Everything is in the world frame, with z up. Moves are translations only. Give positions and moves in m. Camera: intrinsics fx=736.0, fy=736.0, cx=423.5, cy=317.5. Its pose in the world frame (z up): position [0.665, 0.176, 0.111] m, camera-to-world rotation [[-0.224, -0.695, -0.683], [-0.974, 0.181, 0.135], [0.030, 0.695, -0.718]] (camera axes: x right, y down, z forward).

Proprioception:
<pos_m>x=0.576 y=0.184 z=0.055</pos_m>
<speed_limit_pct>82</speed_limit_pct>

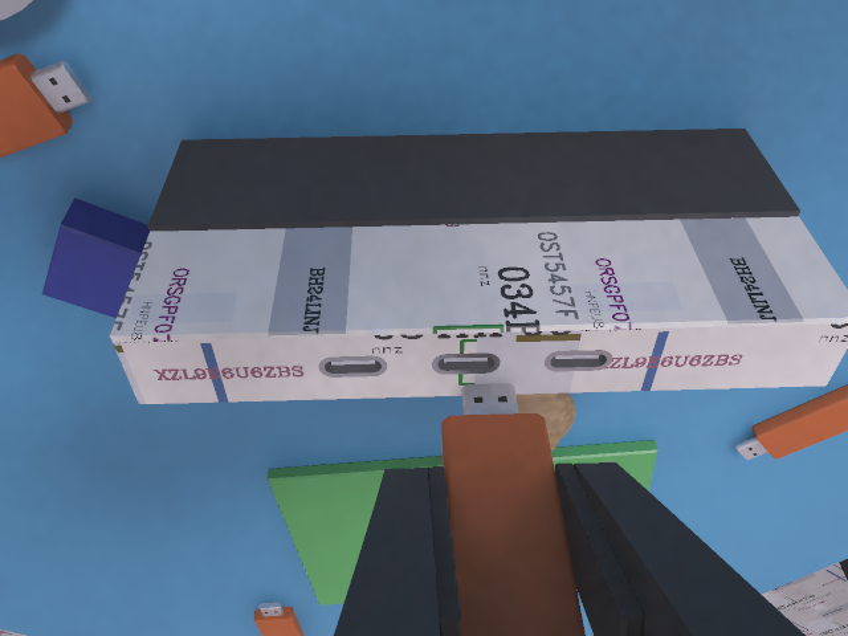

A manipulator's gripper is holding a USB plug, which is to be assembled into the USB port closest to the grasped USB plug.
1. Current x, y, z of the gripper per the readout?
x=0.576 y=0.184 z=0.055

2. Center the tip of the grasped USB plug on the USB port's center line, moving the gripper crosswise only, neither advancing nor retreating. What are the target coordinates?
x=0.581 y=0.186 z=0.055

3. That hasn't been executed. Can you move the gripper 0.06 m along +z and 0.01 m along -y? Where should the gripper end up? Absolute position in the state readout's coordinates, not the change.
x=0.576 y=0.174 z=0.115
